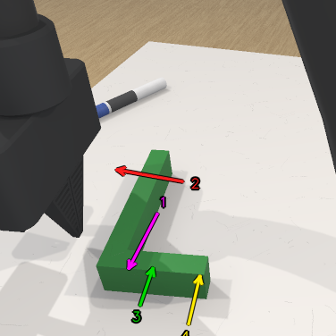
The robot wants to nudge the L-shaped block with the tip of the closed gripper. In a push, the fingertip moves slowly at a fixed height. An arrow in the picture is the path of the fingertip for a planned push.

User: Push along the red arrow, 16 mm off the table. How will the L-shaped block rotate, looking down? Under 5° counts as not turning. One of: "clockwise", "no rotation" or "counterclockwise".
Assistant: counterclockwise
